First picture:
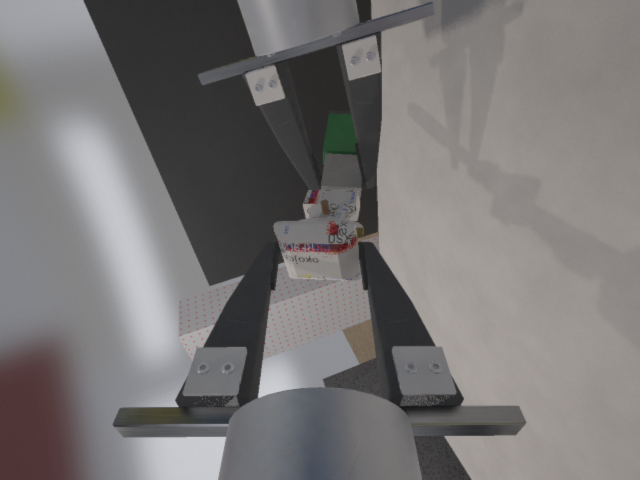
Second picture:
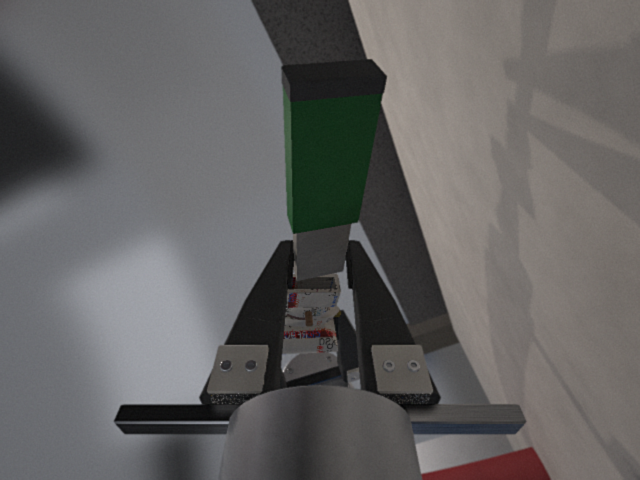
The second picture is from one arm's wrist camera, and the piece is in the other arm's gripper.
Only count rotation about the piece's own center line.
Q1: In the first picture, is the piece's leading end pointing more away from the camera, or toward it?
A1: Away

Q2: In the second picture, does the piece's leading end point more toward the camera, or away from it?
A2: Toward

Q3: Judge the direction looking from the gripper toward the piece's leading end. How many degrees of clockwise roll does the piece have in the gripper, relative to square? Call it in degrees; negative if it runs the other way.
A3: -9
